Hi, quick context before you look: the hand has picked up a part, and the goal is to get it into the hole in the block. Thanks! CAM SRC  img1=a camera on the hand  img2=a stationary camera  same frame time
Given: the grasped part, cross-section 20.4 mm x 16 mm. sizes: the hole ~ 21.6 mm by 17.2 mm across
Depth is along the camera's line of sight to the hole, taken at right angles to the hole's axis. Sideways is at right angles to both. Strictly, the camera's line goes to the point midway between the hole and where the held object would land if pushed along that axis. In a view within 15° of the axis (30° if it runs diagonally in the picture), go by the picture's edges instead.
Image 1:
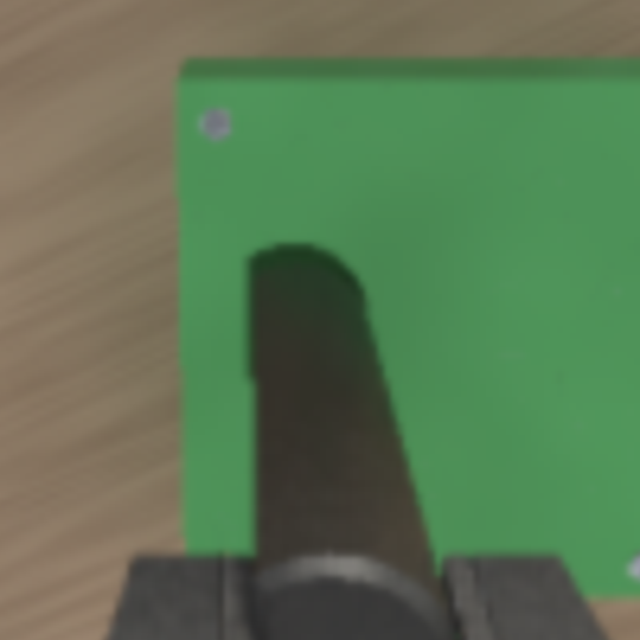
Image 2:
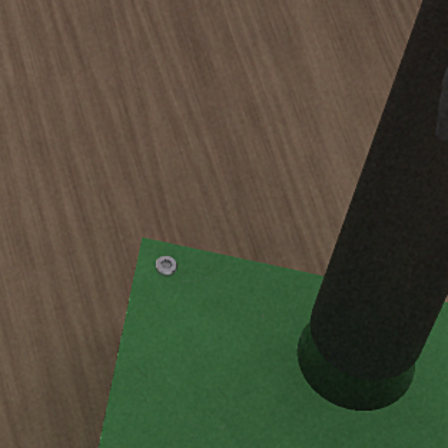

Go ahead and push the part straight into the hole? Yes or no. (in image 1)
Yes. It's lined up and straight, so slide it straight in.
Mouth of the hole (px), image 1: (292, 319)
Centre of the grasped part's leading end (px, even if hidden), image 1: (296, 337)
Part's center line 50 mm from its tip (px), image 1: (306, 448)
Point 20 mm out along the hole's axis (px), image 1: (295, 354)
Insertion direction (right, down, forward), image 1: [0.00, -0.41, 0.91]
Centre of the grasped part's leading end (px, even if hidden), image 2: (365, 332)
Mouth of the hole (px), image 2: (356, 358)
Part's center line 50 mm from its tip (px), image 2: (426, 183)
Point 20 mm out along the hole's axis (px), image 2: (377, 304)
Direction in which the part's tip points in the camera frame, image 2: [-0.01, 0.57, 0.82]
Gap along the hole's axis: 10.2 mm
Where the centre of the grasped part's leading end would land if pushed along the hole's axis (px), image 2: (354, 359)
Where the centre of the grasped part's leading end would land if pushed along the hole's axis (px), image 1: (294, 320)
